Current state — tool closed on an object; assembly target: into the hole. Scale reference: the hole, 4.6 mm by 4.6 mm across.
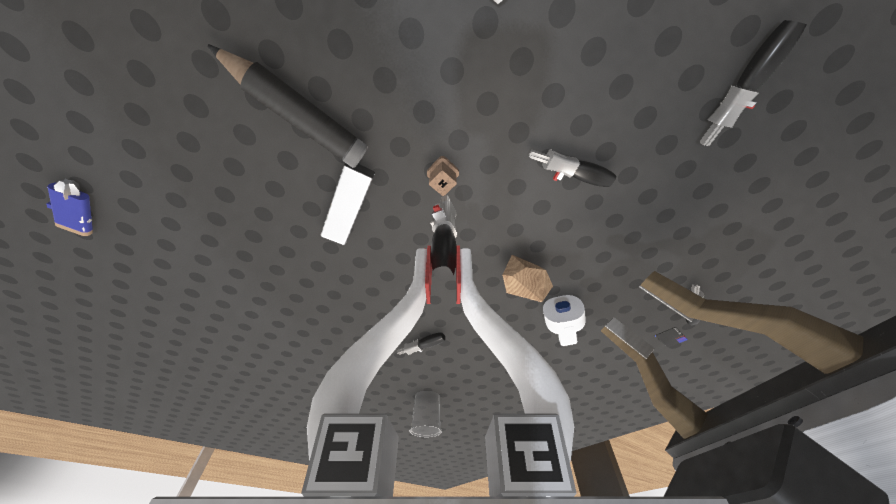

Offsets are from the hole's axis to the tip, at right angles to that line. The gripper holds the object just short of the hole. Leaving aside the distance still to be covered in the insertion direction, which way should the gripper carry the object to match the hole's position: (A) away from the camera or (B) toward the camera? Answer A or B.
A
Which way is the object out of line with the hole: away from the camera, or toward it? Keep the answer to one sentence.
It is out of line toward the camera.
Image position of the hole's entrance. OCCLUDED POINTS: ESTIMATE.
[442, 183]
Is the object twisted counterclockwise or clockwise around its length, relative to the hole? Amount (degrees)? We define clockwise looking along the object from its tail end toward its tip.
Unclear from this view: probably between 38.0° clockwise and 2.0° counterclockwise. I'd look again from closer, or from another side.
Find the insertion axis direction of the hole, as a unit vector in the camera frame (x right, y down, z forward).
[0.00, -0.66, 0.75]
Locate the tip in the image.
[445, 198]
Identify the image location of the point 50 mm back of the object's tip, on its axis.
[443, 257]
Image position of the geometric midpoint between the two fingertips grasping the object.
[443, 256]
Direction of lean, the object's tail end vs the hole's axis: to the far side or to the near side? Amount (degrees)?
Far side, 1.4°
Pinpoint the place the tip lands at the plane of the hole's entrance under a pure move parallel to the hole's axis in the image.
[445, 179]
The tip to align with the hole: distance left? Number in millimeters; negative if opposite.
+1.9
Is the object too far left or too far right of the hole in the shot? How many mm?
Right, 1.9 mm
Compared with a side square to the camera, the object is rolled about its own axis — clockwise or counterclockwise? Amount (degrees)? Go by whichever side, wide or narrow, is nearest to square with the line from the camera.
Can't tell exactly from this view: probably between 18.0° counterclockwise and 59.0° counterclockwise. A closer look or another angle would help.
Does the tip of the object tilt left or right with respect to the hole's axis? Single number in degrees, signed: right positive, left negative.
+0.6
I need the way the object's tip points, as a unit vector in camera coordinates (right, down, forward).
[0.01, -0.68, 0.74]
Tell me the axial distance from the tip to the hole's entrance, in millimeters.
22.3 mm
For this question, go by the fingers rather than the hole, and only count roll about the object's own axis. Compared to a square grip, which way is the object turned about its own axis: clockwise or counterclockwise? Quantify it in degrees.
Unclear from this view: probably between 7.0° clockwise and 33.0° counterclockwise. I'd look again from closer, or from another side.
